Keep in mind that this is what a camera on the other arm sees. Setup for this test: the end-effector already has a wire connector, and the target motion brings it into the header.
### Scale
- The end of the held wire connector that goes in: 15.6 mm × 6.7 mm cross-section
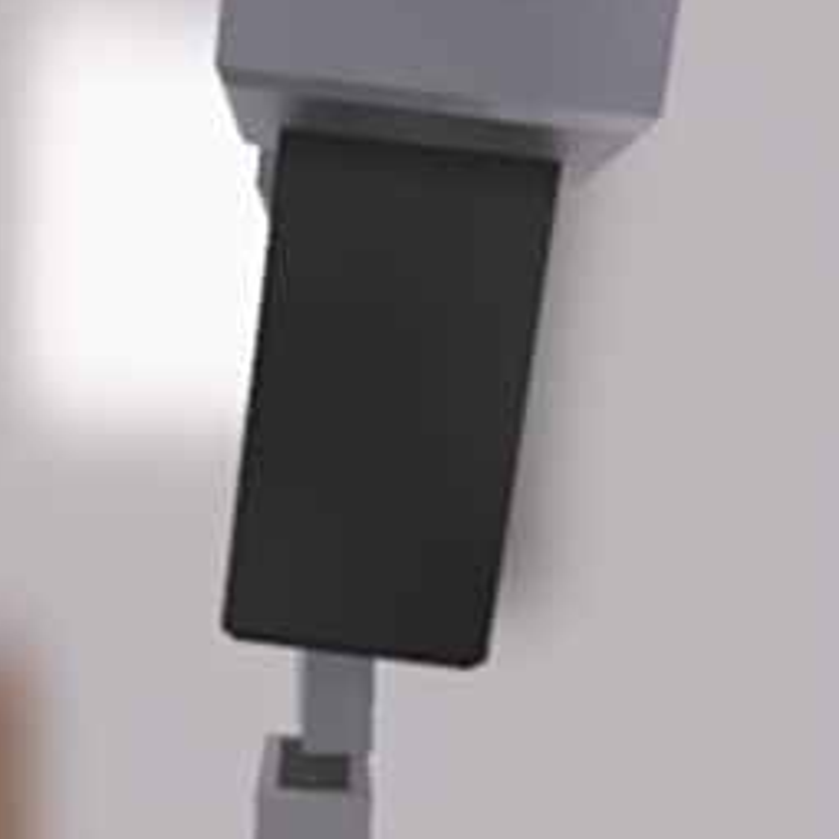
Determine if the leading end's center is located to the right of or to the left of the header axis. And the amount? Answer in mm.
right, 1.5 mm

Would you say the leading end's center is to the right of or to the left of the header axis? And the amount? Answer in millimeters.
right, 1.5 mm

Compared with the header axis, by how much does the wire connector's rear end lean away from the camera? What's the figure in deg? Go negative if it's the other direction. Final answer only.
-1

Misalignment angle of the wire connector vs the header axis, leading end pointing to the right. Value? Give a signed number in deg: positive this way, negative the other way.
1

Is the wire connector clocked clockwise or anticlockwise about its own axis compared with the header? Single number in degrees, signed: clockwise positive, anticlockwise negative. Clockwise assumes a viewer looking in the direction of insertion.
-5

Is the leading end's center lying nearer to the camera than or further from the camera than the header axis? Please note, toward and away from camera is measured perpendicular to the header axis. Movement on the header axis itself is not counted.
further

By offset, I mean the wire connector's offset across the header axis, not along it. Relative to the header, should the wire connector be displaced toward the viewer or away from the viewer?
Toward the viewer
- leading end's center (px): (331, 730)
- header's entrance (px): (315, 762)
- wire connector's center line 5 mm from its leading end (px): (332, 683)
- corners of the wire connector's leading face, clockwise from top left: (295, 709), (355, 709), (373, 754), (303, 755)
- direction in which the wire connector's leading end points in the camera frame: [-0.01, 0.99, 0.13]

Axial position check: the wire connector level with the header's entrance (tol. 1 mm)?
yes
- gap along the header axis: 0.3 mm
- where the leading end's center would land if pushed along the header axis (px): (331, 733)
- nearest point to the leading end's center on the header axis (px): (315, 759)
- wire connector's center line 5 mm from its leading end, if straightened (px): (333, 683)
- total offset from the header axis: 10.1 mm
